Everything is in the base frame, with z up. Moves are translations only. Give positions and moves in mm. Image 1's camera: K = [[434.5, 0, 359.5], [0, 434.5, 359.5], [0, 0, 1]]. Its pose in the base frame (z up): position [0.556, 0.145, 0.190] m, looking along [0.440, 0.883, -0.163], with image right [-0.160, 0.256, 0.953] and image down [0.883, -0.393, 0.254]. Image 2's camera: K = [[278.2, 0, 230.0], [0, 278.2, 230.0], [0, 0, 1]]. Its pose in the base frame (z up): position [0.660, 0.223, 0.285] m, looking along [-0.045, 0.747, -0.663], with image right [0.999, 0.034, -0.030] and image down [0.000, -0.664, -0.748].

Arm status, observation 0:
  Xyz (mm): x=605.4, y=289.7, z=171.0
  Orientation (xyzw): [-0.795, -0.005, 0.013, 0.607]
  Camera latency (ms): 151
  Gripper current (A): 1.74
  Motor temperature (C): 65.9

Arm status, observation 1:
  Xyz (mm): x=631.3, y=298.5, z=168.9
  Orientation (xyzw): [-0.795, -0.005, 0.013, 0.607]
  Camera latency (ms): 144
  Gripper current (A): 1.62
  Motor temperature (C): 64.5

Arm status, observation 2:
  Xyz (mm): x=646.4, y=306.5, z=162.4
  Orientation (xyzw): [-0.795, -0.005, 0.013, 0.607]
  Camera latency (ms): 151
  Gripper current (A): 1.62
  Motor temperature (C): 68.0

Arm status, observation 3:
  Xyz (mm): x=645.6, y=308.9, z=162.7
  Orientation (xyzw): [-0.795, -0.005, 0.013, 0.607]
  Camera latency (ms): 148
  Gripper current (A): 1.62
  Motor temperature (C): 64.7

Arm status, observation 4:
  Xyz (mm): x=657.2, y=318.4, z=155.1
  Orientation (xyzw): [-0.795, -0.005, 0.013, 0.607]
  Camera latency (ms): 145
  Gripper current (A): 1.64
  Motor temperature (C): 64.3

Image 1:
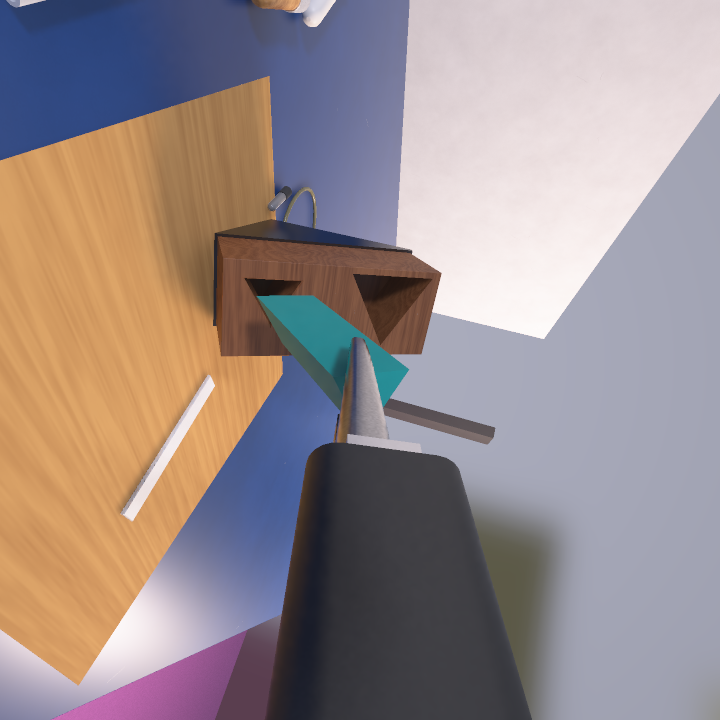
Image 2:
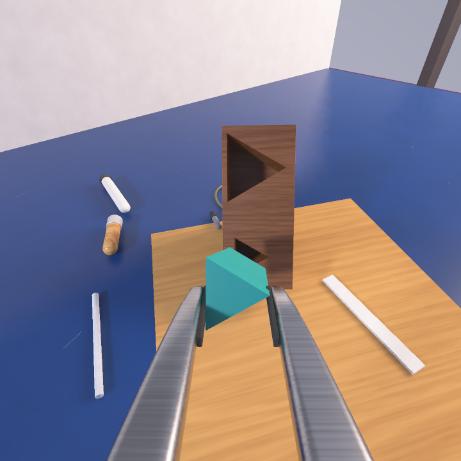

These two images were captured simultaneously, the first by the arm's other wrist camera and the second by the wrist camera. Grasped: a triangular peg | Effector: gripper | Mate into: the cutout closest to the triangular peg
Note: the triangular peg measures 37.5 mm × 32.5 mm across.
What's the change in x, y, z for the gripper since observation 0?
x=51.8, y=28.7, z=-15.9
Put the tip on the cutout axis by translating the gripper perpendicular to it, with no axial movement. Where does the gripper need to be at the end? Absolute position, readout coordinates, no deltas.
x=662.2, y=318.3, z=155.0
